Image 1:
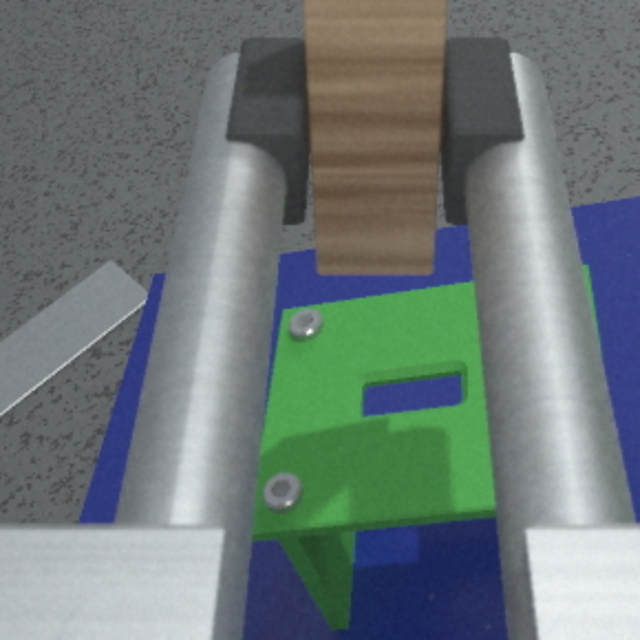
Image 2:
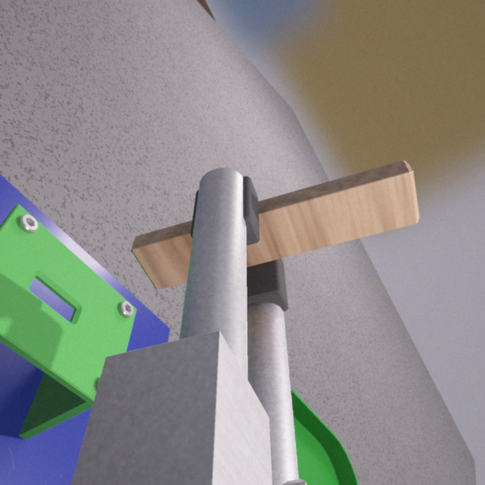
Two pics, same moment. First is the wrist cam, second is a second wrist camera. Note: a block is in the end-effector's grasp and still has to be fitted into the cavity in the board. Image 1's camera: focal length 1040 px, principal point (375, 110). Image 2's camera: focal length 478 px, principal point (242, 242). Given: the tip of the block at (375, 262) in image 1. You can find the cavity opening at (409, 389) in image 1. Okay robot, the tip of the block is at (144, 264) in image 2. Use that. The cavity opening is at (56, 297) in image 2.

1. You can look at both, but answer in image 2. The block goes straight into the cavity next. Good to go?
Not yet. Swing the block's back end 15 deg toward the top of the picture and 5 deg toward the viewer, pivoting on its tip. Roll it 3 deg clockwise, as seen from its back end. Shift the block 5 mm toward the top of the picture and 2 mm away from the viewer. Then slide it straight in.
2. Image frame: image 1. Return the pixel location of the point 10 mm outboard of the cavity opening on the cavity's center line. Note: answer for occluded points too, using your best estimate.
(393, 348)
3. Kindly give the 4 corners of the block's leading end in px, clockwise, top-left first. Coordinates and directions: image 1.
(322, 250), (427, 250), (428, 275), (321, 275)
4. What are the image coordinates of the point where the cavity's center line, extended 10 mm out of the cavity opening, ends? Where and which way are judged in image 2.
(80, 283)
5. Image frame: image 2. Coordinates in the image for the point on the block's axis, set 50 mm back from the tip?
(322, 216)
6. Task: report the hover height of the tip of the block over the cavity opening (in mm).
32 mm
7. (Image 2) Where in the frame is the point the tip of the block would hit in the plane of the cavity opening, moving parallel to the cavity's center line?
(61, 313)
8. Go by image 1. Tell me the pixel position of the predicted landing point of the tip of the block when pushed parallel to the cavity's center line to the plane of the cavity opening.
(430, 406)
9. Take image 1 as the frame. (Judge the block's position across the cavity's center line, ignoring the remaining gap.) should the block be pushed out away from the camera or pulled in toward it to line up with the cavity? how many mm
pushed out away from the camera, 5 mm
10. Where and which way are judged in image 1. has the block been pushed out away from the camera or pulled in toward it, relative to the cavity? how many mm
pulled in toward the camera, 5 mm
